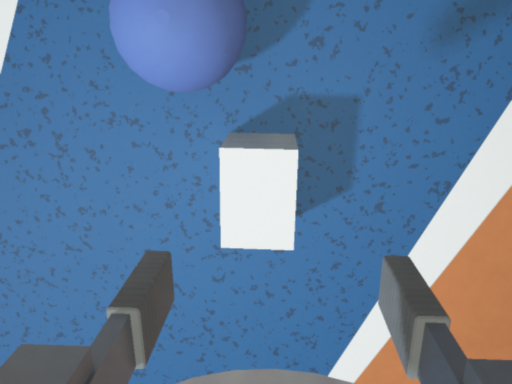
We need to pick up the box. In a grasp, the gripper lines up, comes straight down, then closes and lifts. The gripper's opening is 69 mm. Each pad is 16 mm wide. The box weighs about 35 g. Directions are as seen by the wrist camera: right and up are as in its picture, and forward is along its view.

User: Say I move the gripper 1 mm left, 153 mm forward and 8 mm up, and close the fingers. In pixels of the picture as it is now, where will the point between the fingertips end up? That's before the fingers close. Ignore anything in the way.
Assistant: (263, 221)

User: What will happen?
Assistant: It's held firmly, and lifts cleanly.

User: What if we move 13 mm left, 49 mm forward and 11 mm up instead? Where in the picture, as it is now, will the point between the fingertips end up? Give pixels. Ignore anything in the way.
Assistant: (241, 230)
